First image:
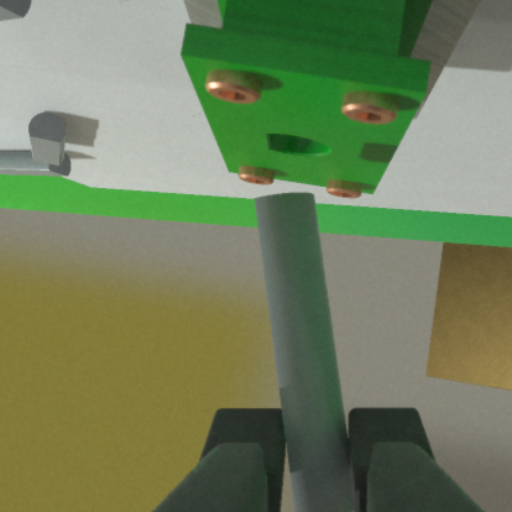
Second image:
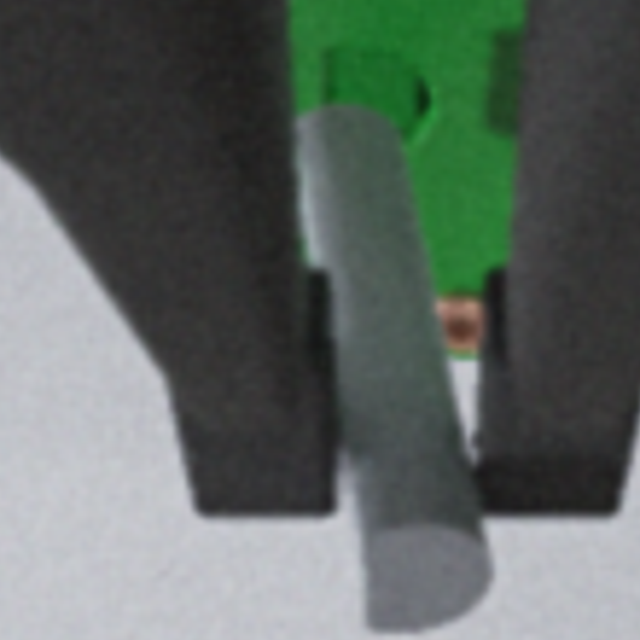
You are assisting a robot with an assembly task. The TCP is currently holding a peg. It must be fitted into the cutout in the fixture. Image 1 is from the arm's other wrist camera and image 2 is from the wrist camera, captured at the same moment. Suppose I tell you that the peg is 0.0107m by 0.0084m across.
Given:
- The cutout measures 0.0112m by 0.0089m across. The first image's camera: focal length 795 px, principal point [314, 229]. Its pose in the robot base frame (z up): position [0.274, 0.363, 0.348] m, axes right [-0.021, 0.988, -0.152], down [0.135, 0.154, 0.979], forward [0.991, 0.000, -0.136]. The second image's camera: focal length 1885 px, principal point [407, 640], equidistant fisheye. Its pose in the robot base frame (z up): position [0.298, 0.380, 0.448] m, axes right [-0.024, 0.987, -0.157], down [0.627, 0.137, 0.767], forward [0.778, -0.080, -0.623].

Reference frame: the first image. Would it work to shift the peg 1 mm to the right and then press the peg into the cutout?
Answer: Not yet. Swing the peg's rear end 17° to the left, pivoting on its leading end. Turn it 2° clockwise, as seen from its rear end. Then make that move, and guide it straight in.

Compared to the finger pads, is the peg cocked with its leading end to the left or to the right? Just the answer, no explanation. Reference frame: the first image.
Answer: Left
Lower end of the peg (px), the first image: [277, 200]
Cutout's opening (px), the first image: [291, 145]
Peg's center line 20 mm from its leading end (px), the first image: [296, 337]
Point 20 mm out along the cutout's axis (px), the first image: [269, 279]
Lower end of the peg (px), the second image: [337, 158]
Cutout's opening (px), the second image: [365, 101]
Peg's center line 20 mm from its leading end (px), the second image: [366, 325]
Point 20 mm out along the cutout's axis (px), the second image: [318, 250]
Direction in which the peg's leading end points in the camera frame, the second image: [-0.13, -0.78, 0.61]
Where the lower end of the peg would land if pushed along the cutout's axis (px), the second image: [356, 100]
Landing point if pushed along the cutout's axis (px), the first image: [286, 144]

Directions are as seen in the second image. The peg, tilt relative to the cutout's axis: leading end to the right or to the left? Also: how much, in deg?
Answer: Left, 16°

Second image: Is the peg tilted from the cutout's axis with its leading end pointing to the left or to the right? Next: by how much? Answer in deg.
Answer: Left, 16°
